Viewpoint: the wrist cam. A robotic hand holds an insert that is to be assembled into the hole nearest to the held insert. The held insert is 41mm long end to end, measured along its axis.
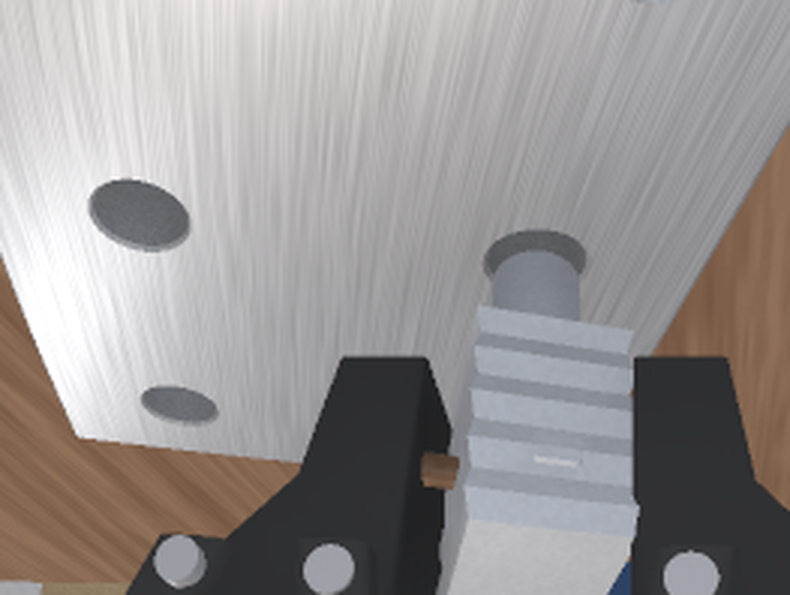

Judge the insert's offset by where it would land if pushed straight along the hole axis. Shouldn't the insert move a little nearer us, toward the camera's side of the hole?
Yes
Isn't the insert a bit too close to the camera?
No
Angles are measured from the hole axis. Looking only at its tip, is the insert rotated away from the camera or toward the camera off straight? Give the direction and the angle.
Away from the camera, 9.8°
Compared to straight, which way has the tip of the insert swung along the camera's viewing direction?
Away from the camera
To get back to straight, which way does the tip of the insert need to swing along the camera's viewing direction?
Toward the camera
